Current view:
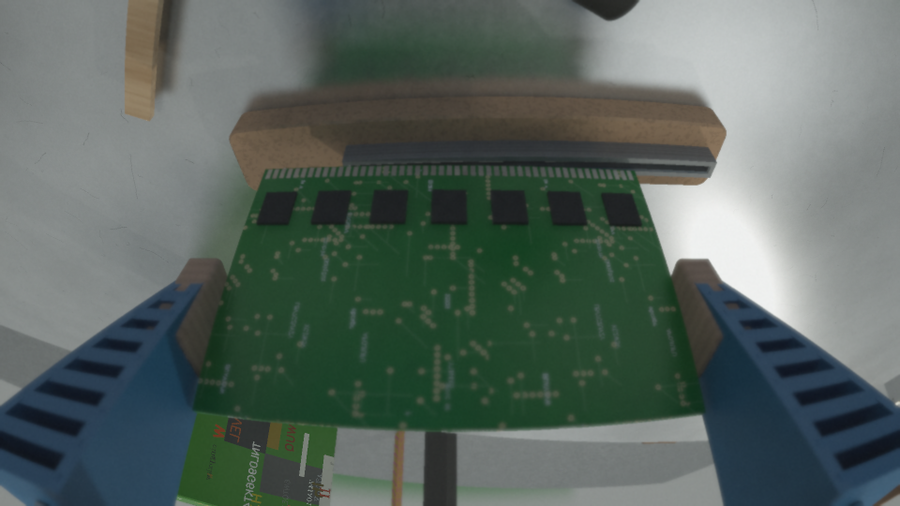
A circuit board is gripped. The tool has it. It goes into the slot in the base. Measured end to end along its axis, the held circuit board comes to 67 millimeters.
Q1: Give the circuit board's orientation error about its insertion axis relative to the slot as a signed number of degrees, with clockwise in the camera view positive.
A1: 2°

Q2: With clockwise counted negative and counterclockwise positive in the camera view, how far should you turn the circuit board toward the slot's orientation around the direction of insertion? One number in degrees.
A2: +2°

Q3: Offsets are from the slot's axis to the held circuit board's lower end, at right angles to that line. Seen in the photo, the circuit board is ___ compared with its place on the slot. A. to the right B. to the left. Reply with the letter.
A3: B

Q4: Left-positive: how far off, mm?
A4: 23.6 mm

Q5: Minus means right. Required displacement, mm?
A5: -23.6 mm

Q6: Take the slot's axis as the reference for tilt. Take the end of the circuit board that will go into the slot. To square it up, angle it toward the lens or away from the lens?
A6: Away from the lens

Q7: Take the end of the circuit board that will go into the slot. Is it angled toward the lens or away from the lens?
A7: Toward the lens

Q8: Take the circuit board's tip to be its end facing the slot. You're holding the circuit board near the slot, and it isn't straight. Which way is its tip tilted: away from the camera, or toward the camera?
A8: toward
